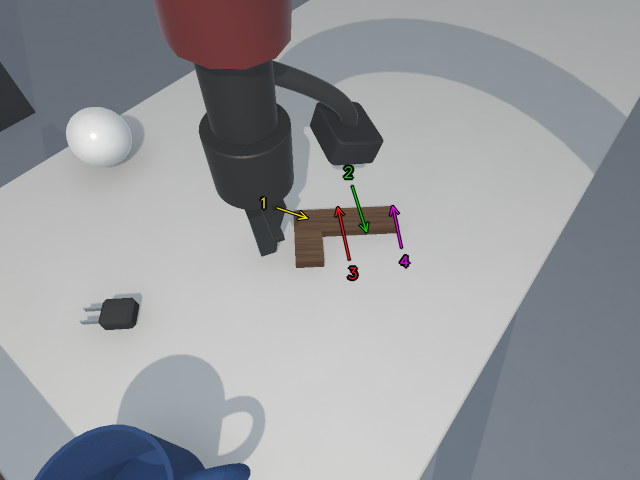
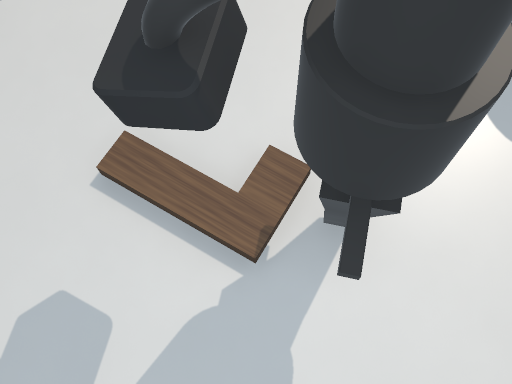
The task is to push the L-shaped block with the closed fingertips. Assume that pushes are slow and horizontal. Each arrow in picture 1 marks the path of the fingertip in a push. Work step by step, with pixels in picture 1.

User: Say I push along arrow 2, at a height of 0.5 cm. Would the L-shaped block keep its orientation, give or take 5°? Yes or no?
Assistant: Center of mass: [336, 228]
Path: [352, 186] to [366, 231]
Looking along the push, its line passes 3.1 cm left of the center of mass.
Pushing on the left turns it clockwise.
Answer: No
